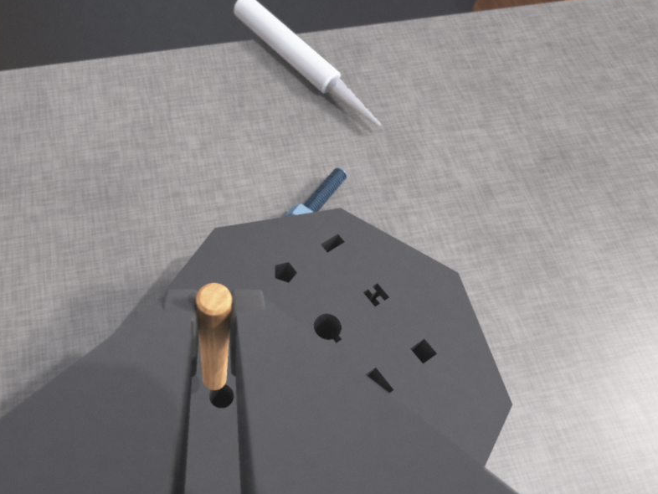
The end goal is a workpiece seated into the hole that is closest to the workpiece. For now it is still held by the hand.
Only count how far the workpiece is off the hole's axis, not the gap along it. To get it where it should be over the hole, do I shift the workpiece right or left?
right

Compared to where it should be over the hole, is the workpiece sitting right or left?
left
